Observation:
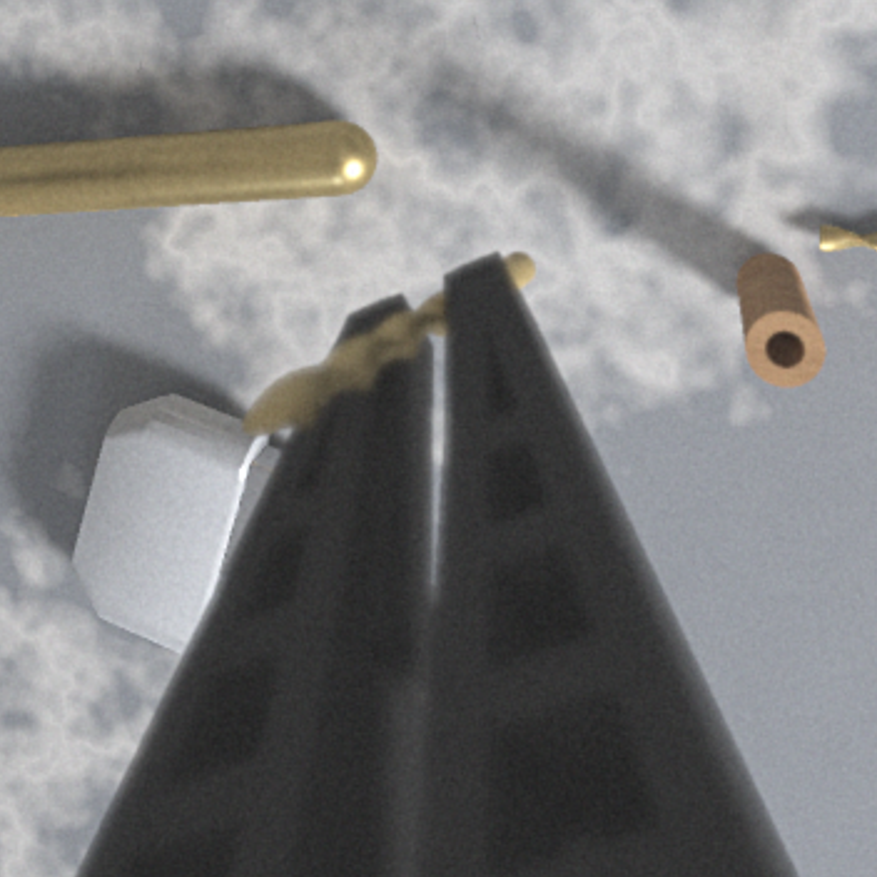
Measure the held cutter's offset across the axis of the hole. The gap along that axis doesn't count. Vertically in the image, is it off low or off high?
High

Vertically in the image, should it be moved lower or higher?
Lower

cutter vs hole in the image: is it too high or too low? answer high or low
high

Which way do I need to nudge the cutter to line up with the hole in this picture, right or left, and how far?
Right, 25.0 mm

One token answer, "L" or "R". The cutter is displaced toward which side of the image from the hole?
L

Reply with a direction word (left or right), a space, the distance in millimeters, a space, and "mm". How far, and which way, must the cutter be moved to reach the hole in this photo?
right 25.0 mm

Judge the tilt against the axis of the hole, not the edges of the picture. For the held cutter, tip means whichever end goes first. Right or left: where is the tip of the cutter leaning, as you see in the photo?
right

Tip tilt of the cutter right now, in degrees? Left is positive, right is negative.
-7.4°

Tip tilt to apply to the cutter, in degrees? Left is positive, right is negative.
+7.4°

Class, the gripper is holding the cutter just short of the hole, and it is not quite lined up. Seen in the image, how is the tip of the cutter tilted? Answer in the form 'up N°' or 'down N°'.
down 4.2°
